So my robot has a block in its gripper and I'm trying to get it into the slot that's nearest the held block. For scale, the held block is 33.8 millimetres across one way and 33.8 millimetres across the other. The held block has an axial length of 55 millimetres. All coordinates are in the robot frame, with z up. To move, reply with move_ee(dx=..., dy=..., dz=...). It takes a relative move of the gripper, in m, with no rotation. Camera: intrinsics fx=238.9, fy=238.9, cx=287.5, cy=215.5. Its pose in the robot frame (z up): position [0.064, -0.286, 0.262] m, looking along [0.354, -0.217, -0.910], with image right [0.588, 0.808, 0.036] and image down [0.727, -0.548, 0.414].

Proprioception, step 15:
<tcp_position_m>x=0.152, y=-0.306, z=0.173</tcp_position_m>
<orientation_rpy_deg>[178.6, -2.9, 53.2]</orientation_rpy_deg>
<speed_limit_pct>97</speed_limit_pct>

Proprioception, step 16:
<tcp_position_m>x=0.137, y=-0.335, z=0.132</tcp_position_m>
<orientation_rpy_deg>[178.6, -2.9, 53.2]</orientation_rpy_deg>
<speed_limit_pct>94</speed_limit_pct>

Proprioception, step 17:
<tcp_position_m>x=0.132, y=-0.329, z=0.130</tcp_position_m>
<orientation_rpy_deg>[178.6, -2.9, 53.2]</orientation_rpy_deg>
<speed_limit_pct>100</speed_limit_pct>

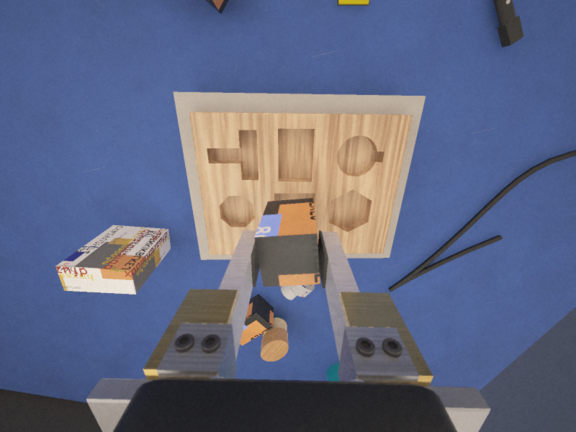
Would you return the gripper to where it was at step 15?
move_ee(dx=0.020, dy=0.023, dz=0.043)
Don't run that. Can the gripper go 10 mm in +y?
move_ee(dx=0.000, dy=0.010, dz=0.000)
